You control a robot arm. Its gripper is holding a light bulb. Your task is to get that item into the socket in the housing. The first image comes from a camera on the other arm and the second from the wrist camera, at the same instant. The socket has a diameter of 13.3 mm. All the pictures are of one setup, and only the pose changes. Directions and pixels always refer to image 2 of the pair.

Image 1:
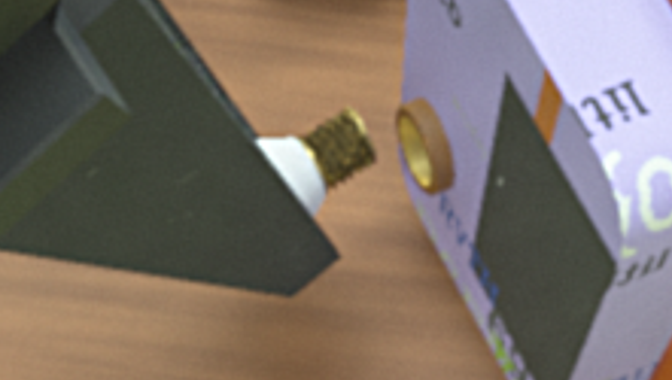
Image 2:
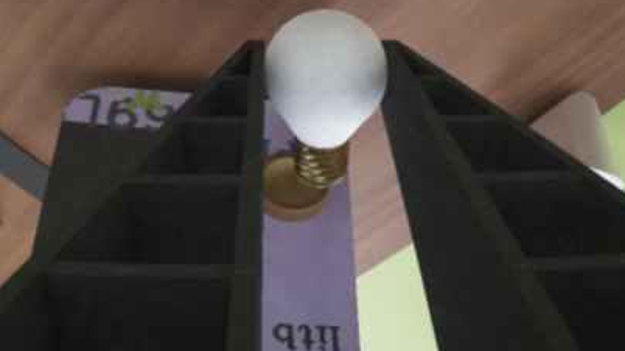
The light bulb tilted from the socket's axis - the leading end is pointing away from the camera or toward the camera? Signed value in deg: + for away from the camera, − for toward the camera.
-5
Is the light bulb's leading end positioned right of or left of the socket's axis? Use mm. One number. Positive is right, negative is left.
5.8
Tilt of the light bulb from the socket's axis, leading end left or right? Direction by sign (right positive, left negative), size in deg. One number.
8
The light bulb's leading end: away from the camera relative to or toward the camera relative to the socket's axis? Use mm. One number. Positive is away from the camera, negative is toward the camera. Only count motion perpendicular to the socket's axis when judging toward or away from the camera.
-3.0
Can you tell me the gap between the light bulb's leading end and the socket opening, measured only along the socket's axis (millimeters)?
8.9 mm

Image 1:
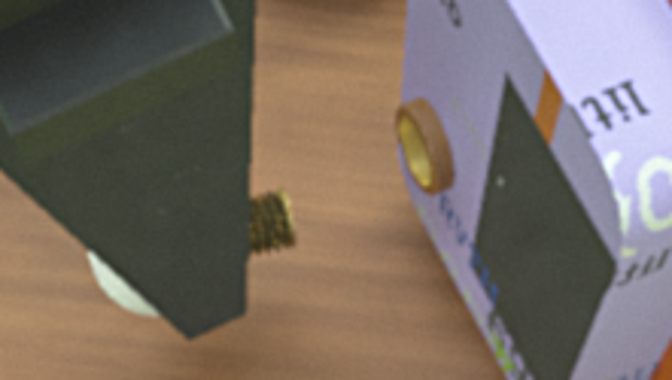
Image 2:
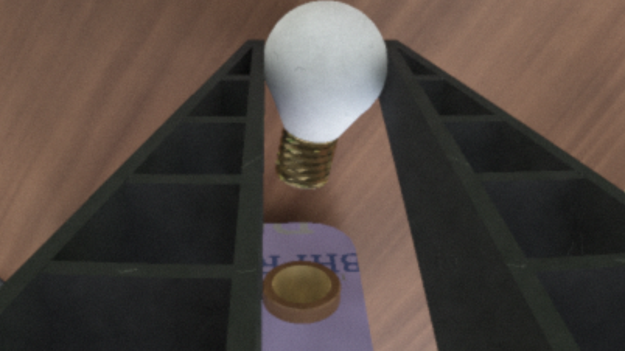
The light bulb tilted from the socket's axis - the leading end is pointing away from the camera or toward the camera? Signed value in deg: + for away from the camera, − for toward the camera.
0
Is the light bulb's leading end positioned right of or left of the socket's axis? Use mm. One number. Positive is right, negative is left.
-0.5
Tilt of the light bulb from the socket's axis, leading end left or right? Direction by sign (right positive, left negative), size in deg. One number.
-9
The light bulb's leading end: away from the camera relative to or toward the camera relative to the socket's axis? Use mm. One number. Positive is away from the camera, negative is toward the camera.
4.2
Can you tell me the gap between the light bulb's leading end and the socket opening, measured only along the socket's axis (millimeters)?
27.0 mm

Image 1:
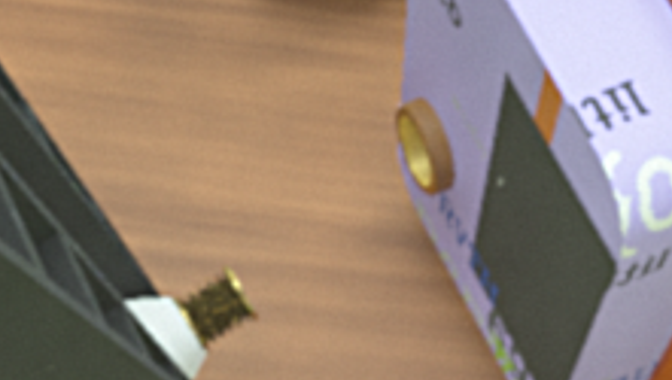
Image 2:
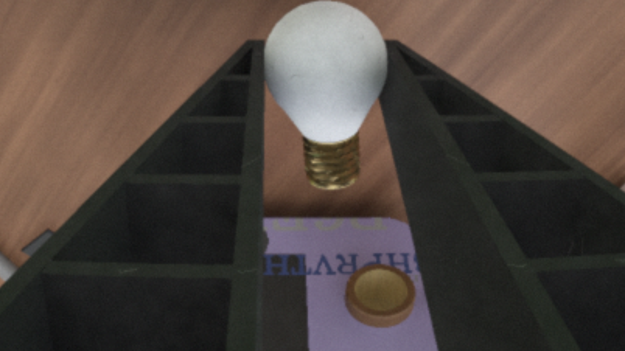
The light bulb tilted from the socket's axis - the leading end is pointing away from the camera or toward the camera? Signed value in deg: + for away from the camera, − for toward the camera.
-9
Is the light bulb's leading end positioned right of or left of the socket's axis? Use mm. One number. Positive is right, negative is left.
-13.8
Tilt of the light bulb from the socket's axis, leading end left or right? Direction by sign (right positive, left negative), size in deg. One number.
7
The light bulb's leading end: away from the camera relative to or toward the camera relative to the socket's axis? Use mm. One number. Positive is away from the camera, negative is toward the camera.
-4.6
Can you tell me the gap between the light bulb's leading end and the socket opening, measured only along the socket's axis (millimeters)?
42.7 mm

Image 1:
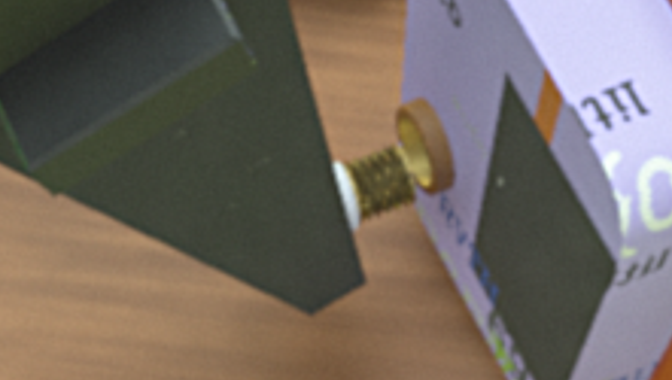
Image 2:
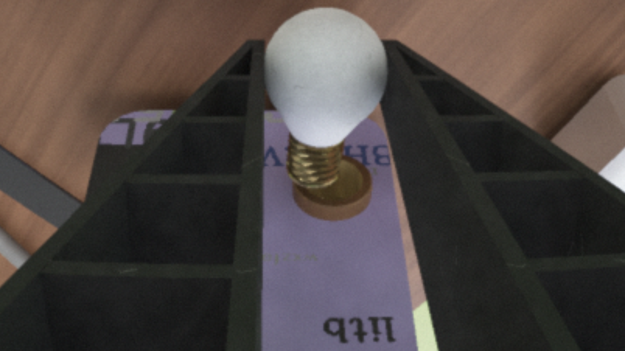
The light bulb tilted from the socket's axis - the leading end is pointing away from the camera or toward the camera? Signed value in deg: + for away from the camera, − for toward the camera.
-2
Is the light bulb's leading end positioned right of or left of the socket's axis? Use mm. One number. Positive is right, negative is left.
-4.6
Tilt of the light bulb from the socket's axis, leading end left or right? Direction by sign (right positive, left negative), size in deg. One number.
-4
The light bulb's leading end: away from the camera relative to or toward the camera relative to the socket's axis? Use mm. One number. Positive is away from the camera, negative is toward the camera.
-2.5
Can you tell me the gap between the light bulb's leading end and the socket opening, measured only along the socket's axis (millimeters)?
4.3 mm

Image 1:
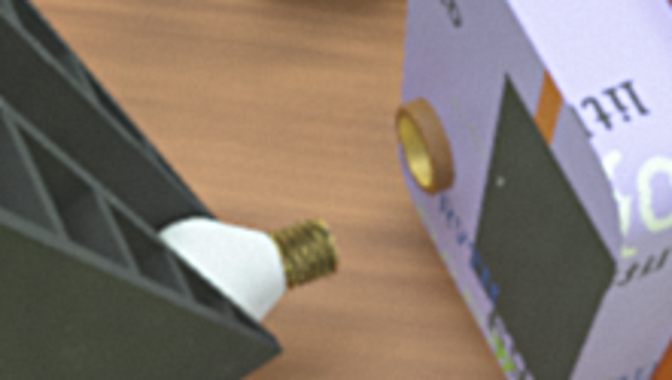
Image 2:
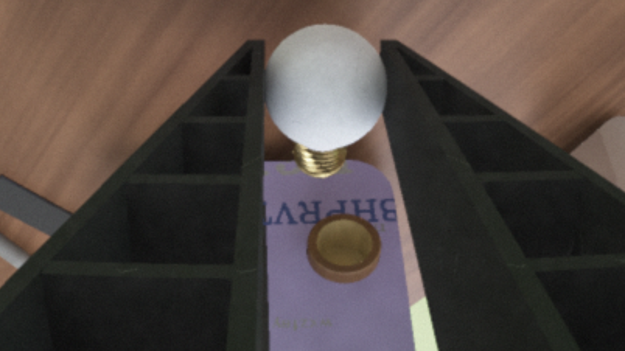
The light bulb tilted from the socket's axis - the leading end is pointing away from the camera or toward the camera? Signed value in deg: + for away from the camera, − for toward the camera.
9
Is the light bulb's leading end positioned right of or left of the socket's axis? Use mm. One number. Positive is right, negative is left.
-7.6
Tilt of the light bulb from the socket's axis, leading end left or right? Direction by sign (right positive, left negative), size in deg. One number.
-1
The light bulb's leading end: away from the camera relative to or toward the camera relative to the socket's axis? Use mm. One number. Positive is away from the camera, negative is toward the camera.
7.7
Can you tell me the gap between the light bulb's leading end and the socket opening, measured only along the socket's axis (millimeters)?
22.1 mm
